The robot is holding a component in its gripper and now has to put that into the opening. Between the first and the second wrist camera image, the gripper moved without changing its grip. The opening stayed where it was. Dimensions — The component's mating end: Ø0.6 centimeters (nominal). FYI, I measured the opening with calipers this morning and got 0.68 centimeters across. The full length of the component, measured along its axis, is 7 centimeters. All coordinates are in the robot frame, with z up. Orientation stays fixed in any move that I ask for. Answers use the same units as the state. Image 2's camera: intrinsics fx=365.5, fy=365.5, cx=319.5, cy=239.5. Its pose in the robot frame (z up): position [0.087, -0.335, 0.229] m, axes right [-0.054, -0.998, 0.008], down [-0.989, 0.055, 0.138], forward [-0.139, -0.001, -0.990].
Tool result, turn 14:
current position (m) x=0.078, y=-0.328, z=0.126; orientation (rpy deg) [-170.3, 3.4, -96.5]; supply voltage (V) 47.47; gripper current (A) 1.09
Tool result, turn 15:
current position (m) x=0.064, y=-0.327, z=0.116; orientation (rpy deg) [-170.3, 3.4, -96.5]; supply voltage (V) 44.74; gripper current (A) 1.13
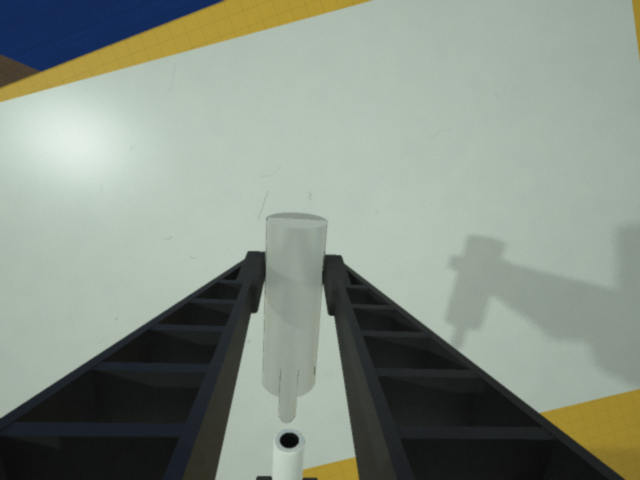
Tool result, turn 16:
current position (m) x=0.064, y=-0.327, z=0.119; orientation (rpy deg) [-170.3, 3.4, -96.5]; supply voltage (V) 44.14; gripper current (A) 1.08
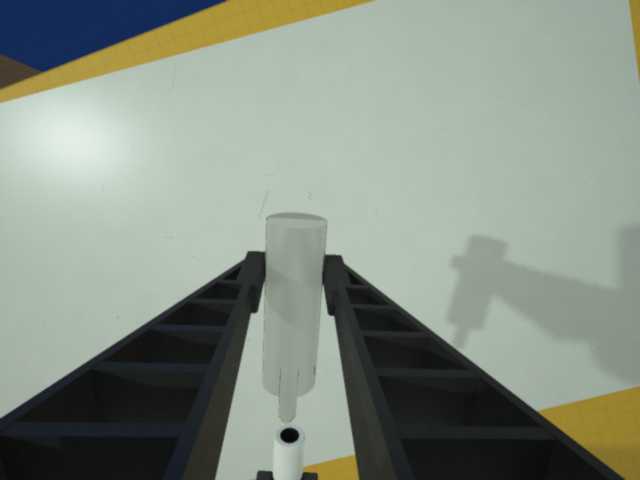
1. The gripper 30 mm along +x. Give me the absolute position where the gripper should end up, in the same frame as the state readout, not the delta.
x=0.094, y=-0.327, z=0.119
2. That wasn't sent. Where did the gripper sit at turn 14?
x=0.078, y=-0.328, z=0.126
